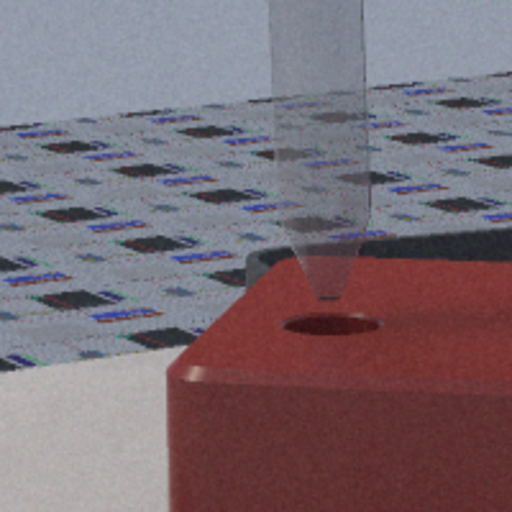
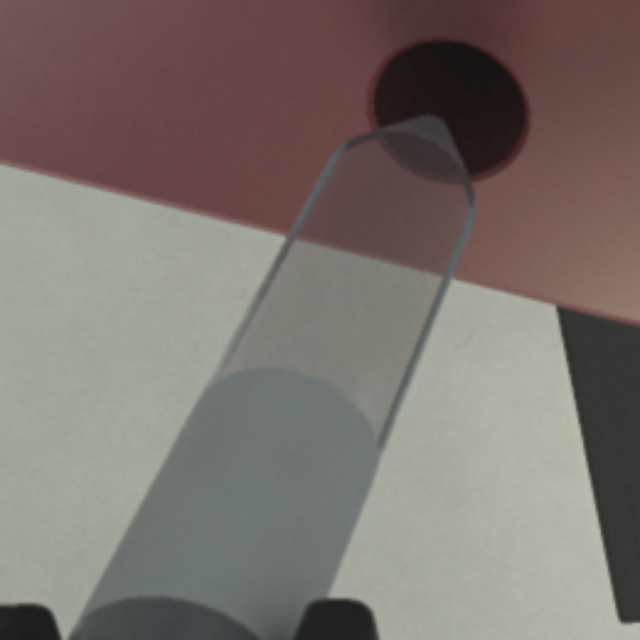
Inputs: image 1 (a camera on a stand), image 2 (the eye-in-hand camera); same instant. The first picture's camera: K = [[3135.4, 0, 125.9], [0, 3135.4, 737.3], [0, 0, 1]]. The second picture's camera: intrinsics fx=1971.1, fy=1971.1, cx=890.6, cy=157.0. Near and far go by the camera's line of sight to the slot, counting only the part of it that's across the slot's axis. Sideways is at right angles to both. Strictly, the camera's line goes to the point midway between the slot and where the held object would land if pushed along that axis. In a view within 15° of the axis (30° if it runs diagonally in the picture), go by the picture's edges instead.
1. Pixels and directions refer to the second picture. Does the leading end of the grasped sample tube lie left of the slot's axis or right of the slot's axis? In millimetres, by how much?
0.8 mm left

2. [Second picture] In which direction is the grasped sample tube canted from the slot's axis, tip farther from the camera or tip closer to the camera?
closer

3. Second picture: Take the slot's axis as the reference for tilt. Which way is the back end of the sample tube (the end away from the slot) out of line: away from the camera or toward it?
Away from the camera

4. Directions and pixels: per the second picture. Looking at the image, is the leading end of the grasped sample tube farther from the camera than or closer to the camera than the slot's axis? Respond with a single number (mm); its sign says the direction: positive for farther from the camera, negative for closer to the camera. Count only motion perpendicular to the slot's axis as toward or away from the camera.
0.7
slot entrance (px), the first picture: (331, 323)
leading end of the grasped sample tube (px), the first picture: (328, 298)
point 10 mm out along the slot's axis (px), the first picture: (331, 252)
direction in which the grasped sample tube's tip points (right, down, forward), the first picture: [0.07, 0.94, 0.32]
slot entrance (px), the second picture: (448, 112)
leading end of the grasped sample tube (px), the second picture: (429, 131)
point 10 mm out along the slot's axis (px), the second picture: (426, 163)
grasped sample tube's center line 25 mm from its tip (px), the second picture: (356, 288)
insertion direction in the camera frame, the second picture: [-0.01, -0.46, 0.89]
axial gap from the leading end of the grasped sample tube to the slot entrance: 3.3 mm
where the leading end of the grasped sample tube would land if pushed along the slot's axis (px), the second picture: (437, 114)
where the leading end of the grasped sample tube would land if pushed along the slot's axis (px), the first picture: (328, 321)
